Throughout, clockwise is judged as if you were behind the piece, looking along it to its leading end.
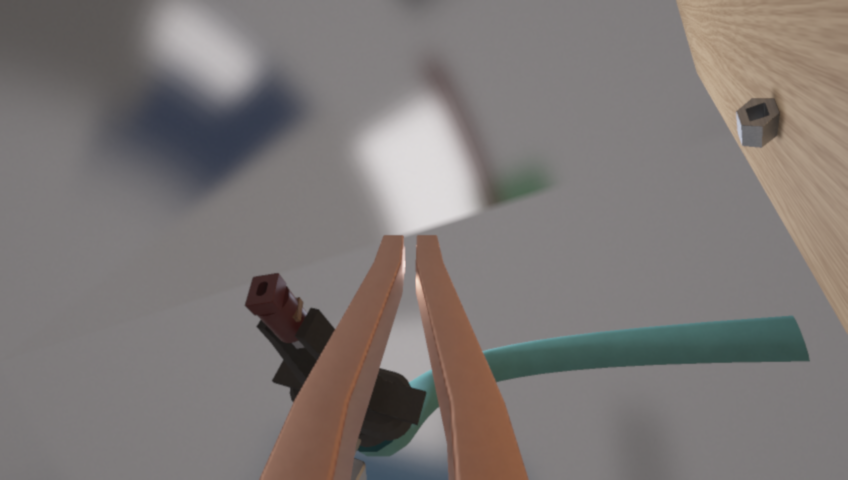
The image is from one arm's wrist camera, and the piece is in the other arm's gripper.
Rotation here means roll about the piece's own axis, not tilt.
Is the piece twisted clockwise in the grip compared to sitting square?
yes
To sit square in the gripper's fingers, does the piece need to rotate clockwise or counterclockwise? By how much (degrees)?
22 deg counterclockwise
